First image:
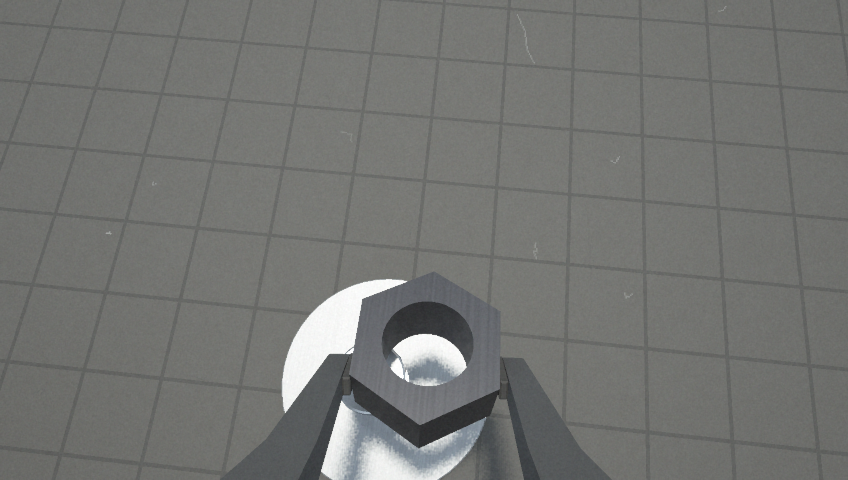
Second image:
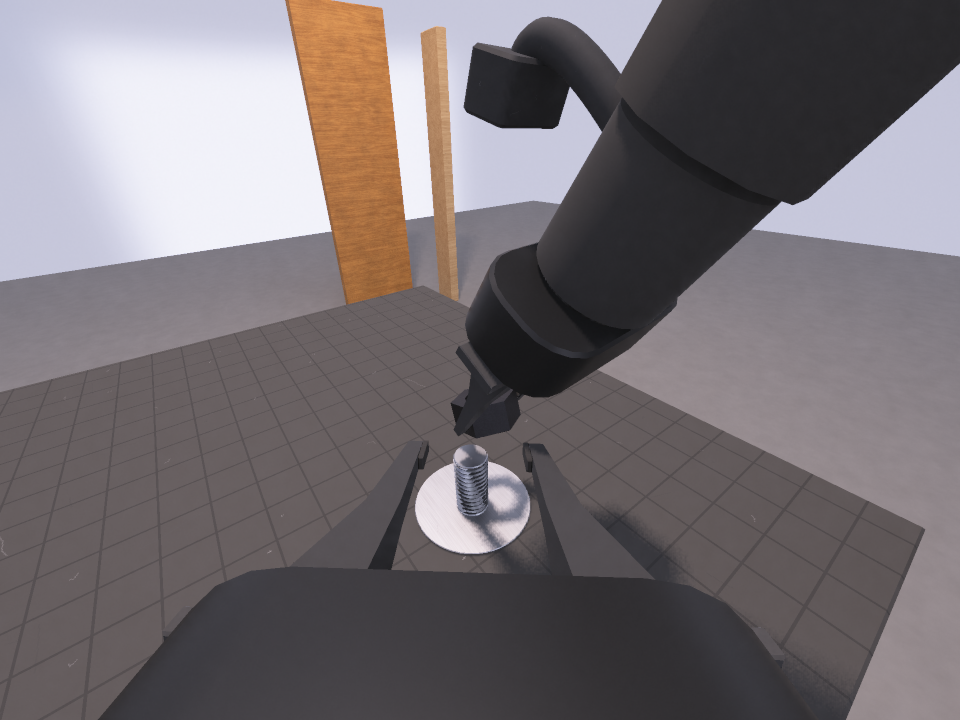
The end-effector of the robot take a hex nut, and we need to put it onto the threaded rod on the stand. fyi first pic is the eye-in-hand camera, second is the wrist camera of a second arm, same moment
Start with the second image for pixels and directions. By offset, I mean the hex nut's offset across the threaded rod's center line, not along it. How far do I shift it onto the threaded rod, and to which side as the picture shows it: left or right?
13.2 mm to the left
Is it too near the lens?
No
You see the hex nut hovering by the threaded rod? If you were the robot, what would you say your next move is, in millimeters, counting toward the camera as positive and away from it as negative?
+12.4 mm
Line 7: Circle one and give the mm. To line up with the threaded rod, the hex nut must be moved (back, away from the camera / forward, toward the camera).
Forward, toward the camera, 12.4 mm
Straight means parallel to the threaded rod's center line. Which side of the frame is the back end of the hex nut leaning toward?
Left
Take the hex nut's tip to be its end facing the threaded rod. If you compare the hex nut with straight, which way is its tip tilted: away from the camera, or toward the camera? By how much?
Toward the camera, 14 degrees
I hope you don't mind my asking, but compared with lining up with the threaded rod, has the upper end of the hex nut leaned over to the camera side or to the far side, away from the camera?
Far side
